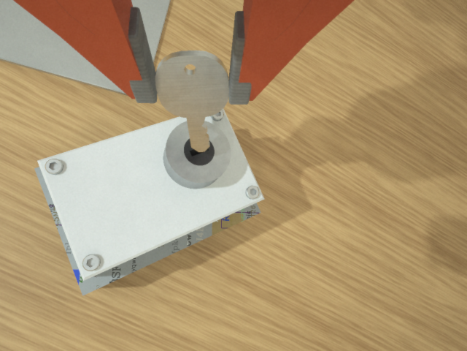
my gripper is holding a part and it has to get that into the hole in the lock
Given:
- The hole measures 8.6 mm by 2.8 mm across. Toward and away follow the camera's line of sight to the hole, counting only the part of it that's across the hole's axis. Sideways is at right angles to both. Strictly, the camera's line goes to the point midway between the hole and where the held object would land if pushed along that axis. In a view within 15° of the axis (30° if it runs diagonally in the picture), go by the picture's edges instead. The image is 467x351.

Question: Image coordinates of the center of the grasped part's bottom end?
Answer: (201, 150)
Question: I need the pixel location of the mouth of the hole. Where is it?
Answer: (199, 150)
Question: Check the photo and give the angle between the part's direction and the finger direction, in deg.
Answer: 23°
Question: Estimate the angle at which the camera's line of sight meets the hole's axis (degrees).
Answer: 21°
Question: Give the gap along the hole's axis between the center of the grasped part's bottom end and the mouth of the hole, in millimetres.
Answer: 6.1 mm
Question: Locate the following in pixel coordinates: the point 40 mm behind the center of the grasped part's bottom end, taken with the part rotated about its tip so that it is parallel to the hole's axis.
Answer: (225, 111)
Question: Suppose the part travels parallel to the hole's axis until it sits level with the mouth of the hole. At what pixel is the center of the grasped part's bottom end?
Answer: (198, 154)
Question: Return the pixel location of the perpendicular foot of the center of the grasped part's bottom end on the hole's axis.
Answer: (201, 146)
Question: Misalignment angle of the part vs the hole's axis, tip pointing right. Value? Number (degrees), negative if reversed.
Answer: 27
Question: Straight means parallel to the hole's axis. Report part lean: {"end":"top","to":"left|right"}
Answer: {"end":"top","to":"left"}
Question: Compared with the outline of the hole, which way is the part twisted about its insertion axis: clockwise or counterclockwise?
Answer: It's twisted clockwise.
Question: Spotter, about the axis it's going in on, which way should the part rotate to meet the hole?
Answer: Counterclockwise
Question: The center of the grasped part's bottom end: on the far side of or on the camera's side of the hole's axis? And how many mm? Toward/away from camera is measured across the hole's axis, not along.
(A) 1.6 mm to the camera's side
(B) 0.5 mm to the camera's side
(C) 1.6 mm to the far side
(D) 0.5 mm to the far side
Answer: A
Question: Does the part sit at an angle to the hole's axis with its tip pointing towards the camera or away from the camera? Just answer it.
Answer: Towards
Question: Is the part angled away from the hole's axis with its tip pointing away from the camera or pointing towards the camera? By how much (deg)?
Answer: Towards, 18°
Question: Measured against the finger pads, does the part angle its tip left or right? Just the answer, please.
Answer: Right
